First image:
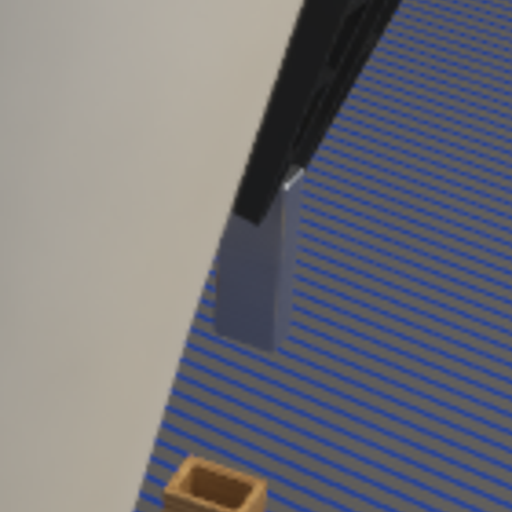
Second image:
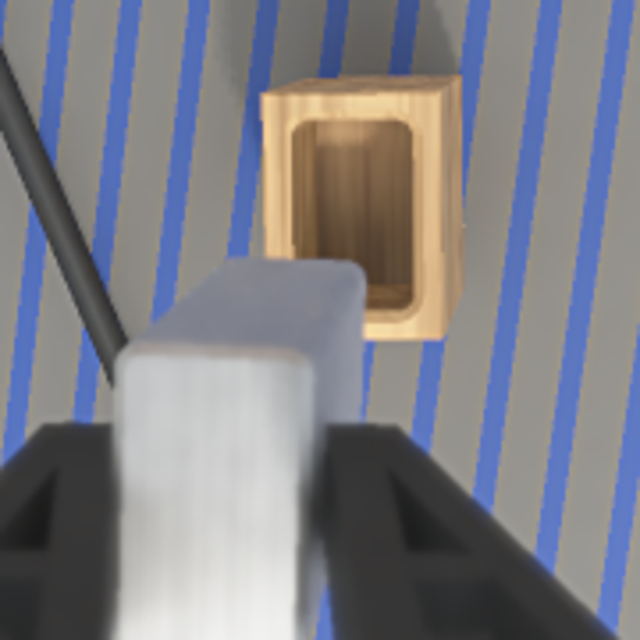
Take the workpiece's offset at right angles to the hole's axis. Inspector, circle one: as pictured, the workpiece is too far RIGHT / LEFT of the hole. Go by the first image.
Right
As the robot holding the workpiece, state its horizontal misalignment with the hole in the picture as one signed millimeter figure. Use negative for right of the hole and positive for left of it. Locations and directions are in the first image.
-7.8 mm
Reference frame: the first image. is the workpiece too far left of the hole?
no
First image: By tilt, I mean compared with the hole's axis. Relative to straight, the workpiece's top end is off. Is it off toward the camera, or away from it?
away
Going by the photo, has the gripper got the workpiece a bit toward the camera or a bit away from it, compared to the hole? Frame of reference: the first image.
A bit toward the camera, 2.7 mm.
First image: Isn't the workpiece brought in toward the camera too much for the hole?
Yes
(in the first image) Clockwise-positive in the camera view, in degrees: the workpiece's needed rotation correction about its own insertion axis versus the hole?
-3°
